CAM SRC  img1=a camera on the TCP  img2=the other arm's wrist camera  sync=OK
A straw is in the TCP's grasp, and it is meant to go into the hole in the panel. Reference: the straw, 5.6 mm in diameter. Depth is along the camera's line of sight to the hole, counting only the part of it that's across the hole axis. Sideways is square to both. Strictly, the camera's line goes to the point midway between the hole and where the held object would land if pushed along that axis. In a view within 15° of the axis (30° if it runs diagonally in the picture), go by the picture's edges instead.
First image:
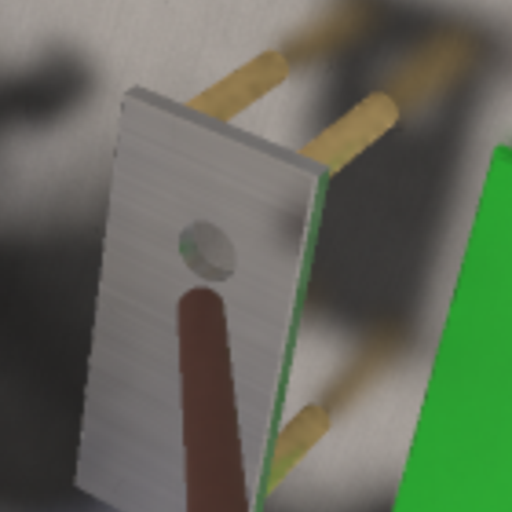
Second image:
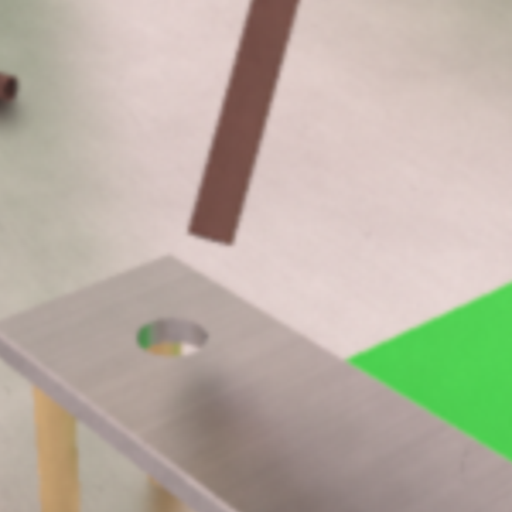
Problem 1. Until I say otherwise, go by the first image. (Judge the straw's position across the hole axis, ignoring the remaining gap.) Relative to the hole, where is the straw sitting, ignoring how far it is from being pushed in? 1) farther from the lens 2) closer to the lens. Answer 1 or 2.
2
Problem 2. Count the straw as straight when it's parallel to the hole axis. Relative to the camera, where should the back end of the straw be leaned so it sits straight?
Away from the camera
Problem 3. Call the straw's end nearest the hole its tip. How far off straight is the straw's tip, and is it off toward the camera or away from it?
29.7°, away from the camera
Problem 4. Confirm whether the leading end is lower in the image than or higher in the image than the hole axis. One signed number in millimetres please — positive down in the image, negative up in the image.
5
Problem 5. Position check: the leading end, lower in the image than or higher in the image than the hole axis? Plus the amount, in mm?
lower, 5 mm
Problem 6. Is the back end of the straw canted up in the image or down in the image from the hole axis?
down
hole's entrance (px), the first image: [207, 251]
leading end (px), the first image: [200, 309]
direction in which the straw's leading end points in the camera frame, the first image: [-0.02, -0.28, 0.96]
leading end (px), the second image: [209, 239]
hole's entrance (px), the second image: [171, 336]
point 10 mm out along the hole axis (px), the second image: [170, 262]
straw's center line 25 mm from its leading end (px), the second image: [266, 34]
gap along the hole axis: 11 mm
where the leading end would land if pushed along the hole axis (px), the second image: [209, 319]
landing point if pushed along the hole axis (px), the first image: [247, 269]
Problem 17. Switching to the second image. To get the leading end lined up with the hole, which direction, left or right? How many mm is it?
left, 4 mm
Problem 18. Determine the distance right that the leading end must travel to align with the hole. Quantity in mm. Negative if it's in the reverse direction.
-4
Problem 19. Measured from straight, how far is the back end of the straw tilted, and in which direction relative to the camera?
31.2°, away from the camera
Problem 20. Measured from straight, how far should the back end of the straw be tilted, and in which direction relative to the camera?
31.2°, toward the camera
